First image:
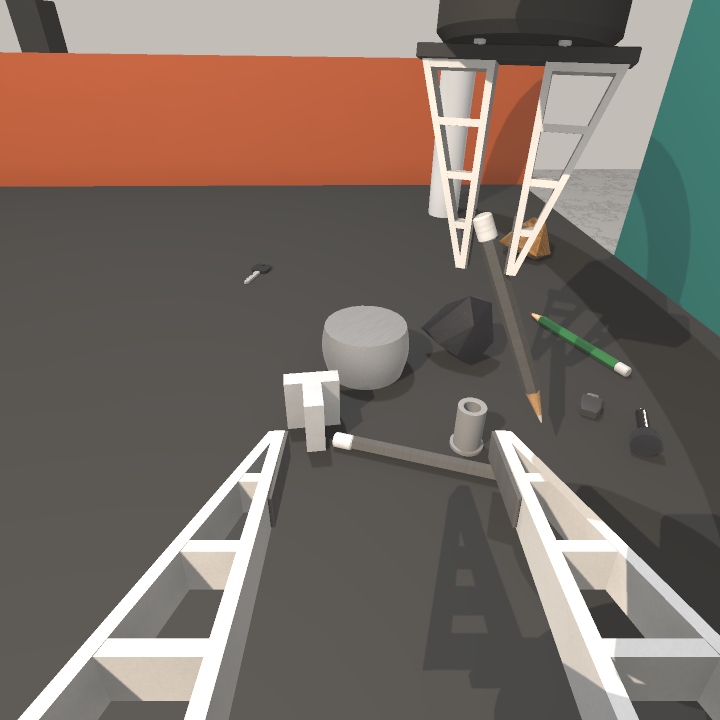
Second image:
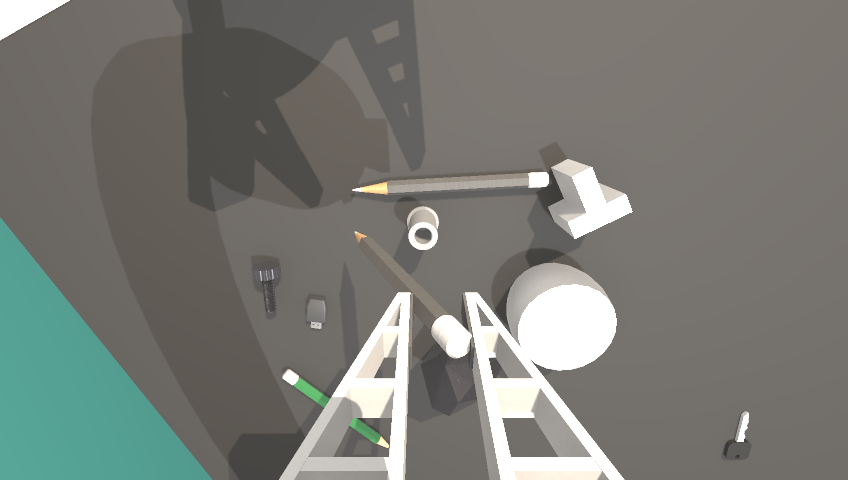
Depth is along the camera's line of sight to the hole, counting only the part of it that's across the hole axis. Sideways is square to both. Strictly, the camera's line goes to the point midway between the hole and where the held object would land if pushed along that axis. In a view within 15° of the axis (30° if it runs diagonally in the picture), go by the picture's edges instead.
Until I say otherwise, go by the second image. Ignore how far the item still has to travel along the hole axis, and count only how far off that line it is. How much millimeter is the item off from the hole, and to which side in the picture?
42 mm to the left
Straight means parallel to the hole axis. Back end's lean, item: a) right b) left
a
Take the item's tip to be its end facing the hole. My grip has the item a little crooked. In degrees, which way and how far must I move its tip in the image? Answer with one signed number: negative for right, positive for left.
-23°
